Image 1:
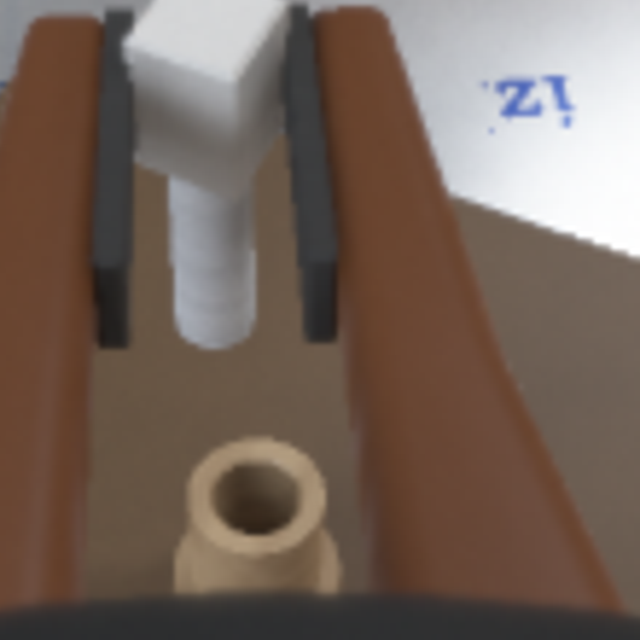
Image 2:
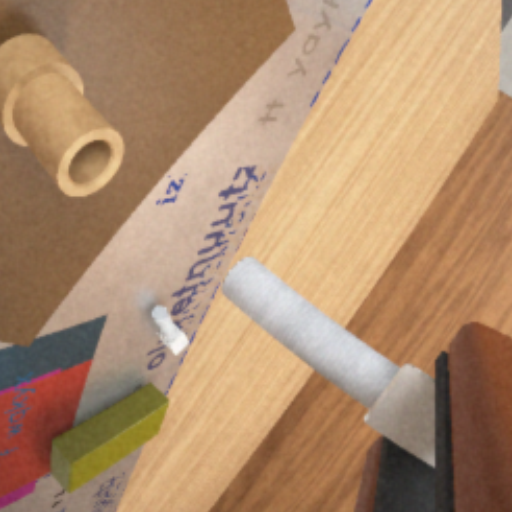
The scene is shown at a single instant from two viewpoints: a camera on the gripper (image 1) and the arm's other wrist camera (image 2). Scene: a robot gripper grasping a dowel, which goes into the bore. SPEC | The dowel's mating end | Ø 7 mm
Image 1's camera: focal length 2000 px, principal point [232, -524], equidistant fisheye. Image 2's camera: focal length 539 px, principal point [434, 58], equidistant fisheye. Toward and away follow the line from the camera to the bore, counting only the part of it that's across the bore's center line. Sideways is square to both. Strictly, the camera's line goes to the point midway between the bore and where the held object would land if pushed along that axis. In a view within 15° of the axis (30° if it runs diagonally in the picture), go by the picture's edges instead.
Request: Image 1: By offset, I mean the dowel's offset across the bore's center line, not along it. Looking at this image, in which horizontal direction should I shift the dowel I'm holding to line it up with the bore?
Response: To the right.

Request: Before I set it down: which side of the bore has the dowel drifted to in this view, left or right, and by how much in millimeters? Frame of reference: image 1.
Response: Left, 3.6 millimeters

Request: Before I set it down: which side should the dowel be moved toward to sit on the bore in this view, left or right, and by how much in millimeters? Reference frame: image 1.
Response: Right, 3.6 millimeters

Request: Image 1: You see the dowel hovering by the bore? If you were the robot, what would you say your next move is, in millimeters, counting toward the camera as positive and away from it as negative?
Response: +1.3 mm

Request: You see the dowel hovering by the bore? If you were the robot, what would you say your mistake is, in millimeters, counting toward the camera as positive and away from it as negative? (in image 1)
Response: -1.3 mm
